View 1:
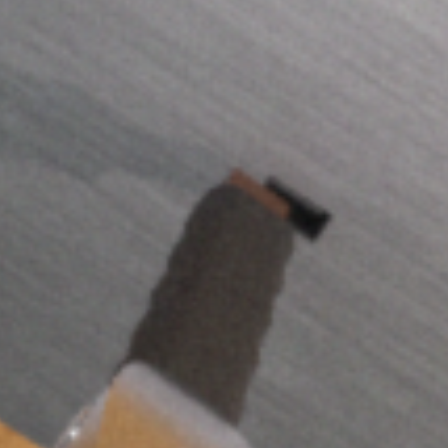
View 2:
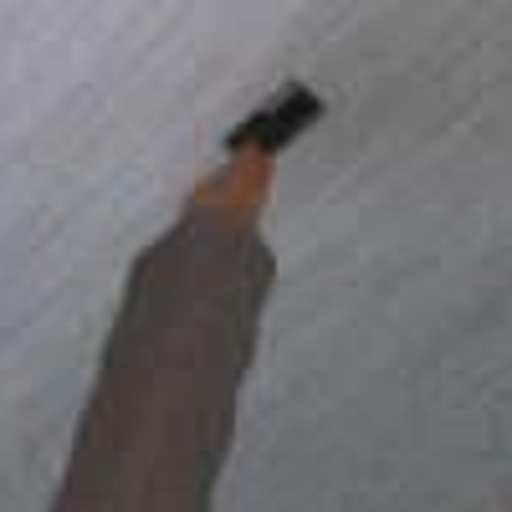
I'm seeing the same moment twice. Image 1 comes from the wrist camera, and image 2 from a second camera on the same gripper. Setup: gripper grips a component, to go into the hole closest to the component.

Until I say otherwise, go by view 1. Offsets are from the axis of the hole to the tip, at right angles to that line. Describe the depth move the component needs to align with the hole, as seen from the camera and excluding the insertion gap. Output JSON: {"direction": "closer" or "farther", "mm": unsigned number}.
{"direction": "farther", "mm": 0.7}

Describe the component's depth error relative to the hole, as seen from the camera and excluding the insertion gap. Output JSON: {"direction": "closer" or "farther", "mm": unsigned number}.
{"direction": "closer", "mm": 0.7}
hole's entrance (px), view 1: (292, 209)
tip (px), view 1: (255, 194)
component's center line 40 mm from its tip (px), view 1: (173, 406)
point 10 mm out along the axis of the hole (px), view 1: (277, 252)
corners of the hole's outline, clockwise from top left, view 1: (271, 178), (329, 216), (312, 239), (255, 201)
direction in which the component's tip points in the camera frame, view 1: [0.20, -0.45, 0.87]
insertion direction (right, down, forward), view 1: [0.20, -0.45, 0.87]
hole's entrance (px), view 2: (272, 126)
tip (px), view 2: (230, 177)
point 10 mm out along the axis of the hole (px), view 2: (244, 223)
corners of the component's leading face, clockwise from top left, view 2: (185, 191), (252, 139), (276, 163), (208, 215)
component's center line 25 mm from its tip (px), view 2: (150, 442)
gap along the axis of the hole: 0.17 cm
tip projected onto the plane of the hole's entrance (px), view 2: (235, 162)
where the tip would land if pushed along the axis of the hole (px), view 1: (258, 188)

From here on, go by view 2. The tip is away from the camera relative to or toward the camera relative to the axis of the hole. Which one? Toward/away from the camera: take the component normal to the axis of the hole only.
away

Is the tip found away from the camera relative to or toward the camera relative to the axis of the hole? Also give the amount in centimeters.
away, 0.28 cm
